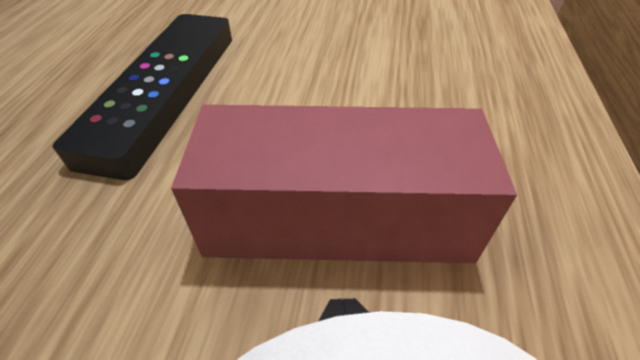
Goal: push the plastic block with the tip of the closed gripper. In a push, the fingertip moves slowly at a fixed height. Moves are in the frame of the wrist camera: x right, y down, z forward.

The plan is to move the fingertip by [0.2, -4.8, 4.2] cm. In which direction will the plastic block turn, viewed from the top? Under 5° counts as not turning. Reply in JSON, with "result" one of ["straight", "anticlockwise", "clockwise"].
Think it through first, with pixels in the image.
The push goes from [342, 304] to [340, 177].
In the image, it goes mostly up.
The center of mass is at [339, 184]. Projected to the push's height, it's at [340, 165].
The push's line passes through the center of mass.
Pushing up, through the center of mass, slides it with almost no turn.
Answer: {"result": "straight"}
